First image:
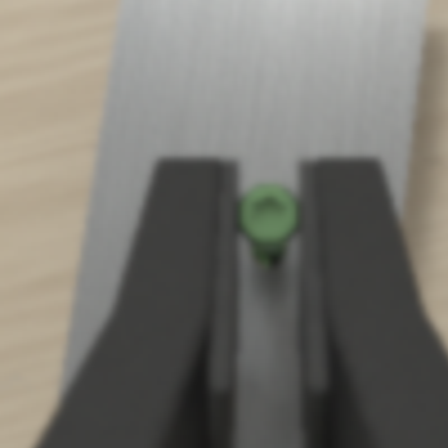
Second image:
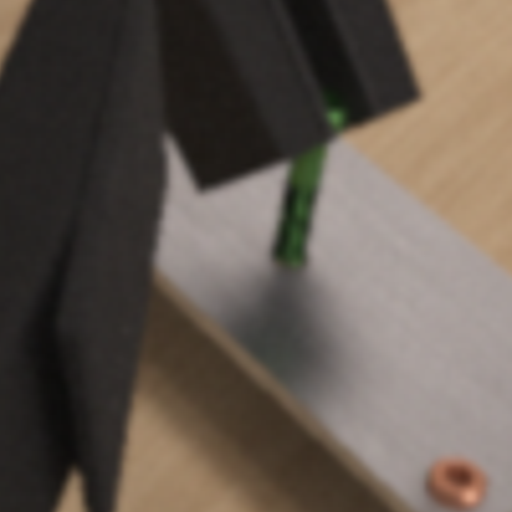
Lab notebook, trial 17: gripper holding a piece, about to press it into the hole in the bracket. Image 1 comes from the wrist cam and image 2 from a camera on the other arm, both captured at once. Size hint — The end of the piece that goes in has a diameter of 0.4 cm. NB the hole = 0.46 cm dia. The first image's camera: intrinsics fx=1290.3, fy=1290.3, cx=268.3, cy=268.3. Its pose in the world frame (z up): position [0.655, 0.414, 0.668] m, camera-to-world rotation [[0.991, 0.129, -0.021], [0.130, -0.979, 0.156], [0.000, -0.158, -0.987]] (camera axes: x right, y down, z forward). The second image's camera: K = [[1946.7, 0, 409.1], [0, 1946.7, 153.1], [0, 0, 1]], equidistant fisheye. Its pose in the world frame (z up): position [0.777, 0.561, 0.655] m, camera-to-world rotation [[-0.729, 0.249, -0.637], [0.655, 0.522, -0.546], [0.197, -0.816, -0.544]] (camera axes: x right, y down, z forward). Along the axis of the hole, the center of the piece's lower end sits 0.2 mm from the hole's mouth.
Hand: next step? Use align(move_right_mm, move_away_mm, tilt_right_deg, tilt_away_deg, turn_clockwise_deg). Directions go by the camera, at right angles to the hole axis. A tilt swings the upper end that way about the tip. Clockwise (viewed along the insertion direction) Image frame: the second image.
align(0.3, -0.1, 0, 0, 0)
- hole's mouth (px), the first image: (268, 247)
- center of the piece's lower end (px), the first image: (269, 249)
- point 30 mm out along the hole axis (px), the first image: (268, 189)
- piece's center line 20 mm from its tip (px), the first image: (268, 214)
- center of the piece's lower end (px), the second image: (288, 254)
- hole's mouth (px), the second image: (290, 256)
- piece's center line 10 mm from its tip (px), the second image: (303, 182)
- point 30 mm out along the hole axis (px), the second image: (337, 28)
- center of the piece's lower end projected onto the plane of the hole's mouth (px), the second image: (287, 255)
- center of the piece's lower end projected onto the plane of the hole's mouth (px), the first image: (269, 250)

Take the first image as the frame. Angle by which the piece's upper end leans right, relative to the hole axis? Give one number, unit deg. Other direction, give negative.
0
